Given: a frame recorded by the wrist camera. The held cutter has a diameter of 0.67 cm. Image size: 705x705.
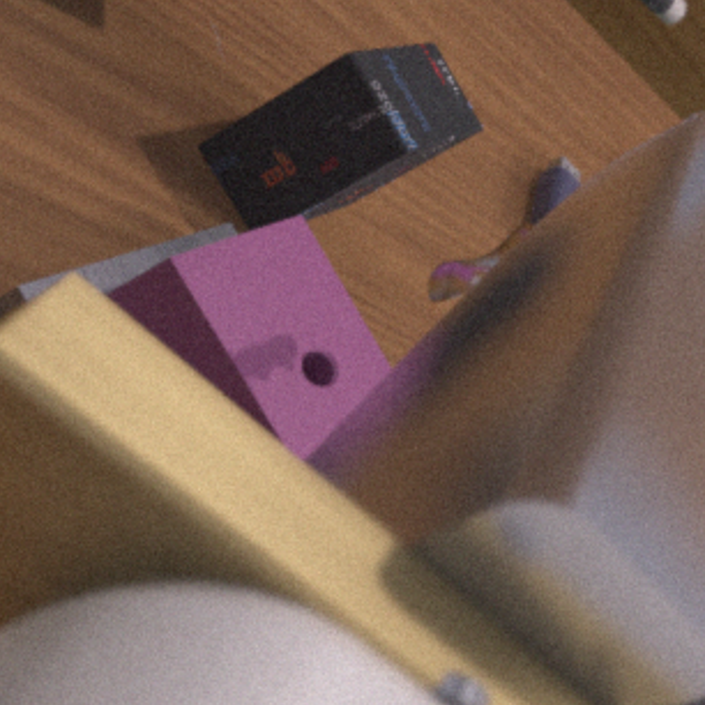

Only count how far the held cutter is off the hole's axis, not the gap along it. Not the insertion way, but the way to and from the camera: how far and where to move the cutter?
4 mm closer to the camera
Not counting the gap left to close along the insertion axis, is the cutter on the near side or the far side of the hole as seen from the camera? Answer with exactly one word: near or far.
far
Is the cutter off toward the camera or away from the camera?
away from the camera
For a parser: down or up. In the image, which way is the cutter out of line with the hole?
up
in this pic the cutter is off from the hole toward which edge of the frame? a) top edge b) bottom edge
a
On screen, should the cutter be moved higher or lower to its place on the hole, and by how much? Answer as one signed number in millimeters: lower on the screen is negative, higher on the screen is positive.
-4 mm
